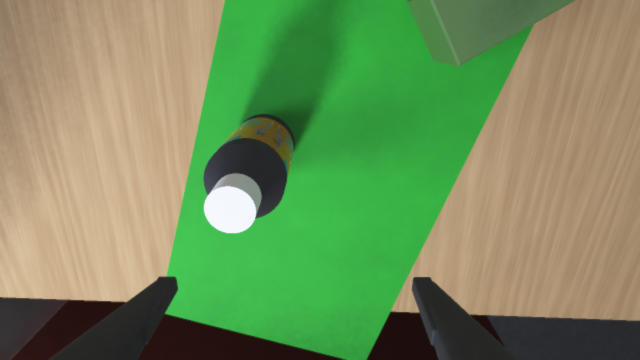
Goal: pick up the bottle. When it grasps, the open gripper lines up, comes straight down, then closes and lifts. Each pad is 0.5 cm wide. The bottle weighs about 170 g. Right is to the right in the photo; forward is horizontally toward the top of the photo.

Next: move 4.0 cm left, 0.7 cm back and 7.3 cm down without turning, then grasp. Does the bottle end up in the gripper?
No.

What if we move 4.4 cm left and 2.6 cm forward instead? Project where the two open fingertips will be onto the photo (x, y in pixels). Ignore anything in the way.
(60, 230) and (309, 230)

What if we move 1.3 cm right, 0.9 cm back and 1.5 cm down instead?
(219, 279) and (429, 279)
